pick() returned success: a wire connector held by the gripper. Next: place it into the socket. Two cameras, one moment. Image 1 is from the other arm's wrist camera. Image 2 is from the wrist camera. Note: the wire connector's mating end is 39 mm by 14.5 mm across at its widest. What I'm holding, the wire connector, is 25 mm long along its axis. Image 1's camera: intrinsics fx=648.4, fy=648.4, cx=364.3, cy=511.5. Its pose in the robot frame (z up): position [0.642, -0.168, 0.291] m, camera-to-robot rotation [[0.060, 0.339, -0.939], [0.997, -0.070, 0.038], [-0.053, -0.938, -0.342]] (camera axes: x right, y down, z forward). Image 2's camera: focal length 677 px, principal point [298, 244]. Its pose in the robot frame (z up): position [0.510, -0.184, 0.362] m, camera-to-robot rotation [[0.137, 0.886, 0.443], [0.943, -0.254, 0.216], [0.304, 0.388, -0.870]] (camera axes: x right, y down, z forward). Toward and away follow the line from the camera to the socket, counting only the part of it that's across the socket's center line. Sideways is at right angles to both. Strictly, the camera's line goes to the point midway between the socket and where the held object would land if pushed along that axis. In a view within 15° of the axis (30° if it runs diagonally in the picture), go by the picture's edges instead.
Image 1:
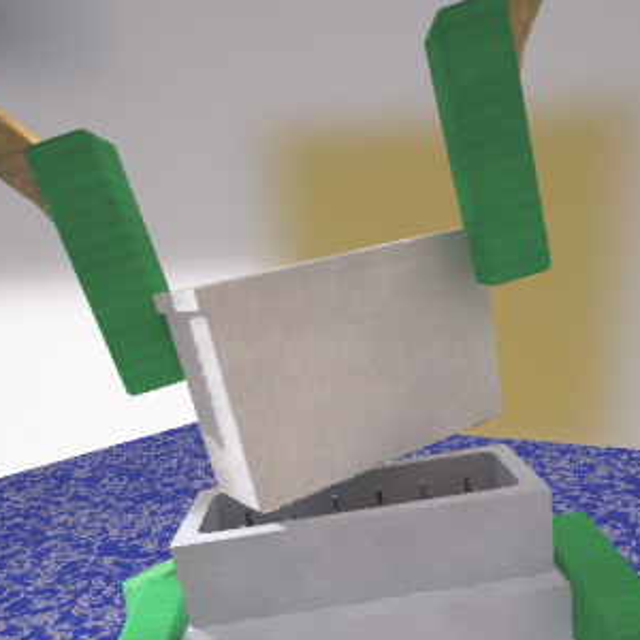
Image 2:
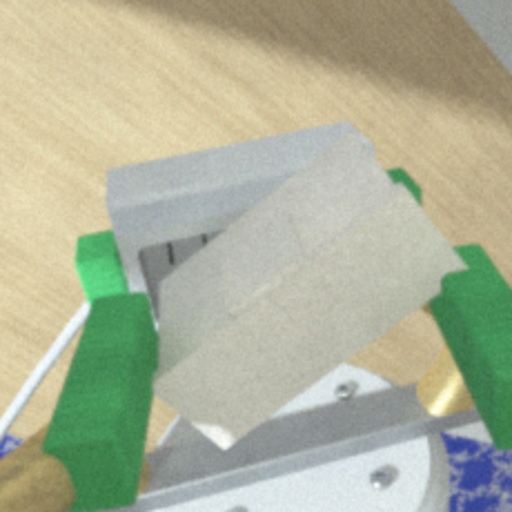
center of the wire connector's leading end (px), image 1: [367, 450]
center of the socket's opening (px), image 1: [356, 489]
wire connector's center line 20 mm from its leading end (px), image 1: [336, 299]
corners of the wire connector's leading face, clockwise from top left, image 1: [216, 490], [441, 404], [508, 413], [263, 516]
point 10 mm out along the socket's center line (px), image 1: [344, 414]
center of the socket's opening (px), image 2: [266, 262]
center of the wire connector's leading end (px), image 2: [279, 239]
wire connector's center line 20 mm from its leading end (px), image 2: [301, 308]
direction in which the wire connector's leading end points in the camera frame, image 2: [-0.17, -0.46, 0.87]
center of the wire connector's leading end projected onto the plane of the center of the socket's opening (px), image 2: [275, 231]
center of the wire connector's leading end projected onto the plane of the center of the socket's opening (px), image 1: [370, 474]
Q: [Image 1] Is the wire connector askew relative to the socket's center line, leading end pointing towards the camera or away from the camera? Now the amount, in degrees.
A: away, 1 deg
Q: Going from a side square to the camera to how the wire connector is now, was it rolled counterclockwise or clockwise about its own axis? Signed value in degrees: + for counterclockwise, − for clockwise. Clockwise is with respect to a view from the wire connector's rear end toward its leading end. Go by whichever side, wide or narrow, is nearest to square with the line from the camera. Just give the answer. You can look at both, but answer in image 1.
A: 31
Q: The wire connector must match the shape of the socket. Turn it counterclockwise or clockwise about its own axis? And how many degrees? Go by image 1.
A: clockwise, 30 deg
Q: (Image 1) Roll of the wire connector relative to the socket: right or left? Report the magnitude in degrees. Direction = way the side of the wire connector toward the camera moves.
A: right, 30 deg
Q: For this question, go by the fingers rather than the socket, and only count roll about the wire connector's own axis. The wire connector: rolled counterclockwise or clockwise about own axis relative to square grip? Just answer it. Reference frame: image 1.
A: counterclockwise
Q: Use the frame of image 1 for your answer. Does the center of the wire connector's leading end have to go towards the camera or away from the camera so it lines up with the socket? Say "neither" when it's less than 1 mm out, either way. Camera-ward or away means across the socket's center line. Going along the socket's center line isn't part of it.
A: towards
